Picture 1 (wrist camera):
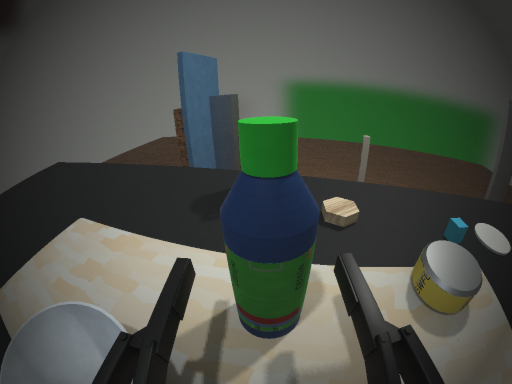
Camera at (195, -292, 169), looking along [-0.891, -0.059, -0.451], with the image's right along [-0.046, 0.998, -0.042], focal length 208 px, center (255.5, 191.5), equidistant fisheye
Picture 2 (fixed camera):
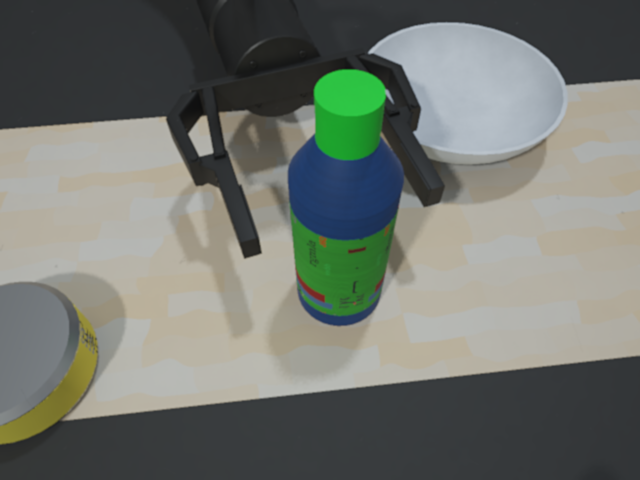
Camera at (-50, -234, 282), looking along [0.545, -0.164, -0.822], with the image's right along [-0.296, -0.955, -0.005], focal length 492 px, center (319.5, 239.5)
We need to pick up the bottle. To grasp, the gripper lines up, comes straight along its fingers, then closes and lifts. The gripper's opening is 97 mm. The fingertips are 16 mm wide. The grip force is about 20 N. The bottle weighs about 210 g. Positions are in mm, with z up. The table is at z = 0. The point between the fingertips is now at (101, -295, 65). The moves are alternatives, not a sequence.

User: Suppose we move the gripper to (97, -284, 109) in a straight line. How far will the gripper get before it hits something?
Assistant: All the way

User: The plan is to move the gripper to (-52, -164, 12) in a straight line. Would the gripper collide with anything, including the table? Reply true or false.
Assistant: true

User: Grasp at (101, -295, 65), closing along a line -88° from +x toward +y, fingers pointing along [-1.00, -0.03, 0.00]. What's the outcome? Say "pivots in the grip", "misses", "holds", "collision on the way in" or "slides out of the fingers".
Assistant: holds
